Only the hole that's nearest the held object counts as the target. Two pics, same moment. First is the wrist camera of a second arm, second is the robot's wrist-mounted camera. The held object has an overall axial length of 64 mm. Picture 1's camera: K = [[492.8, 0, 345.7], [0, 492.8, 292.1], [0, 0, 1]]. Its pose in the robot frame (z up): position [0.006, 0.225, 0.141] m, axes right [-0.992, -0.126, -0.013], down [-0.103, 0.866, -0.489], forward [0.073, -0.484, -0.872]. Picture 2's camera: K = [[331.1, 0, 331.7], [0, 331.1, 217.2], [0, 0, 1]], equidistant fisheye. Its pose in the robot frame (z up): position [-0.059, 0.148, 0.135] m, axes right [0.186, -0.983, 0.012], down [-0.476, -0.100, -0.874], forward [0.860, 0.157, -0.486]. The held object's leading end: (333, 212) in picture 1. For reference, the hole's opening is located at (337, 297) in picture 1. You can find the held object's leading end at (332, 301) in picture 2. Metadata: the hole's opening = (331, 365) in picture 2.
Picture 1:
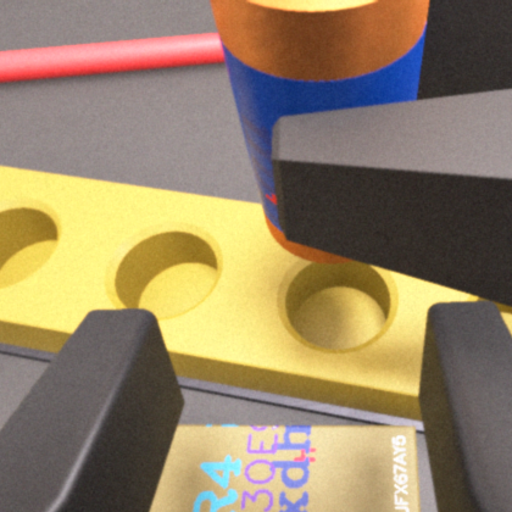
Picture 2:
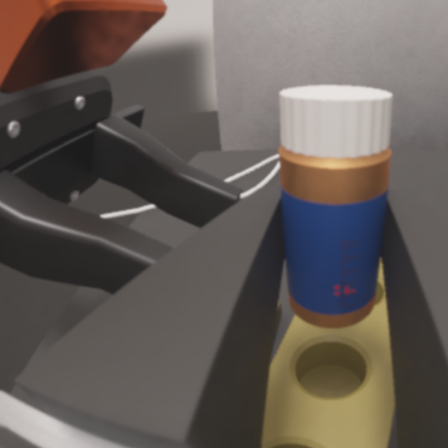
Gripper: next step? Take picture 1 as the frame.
It's lined up and straight, so push it straight in.
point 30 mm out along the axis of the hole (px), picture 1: (333, 230)
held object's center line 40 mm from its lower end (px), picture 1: (322, 25)
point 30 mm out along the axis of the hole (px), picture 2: (331, 313)
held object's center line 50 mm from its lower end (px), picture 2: (334, 149)
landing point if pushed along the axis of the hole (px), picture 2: (331, 365)
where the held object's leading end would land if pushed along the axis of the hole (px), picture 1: (338, 296)
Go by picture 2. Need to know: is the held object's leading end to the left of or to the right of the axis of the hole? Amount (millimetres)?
0.0 mm
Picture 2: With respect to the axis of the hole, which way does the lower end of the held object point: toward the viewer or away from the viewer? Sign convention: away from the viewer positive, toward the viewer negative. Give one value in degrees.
0
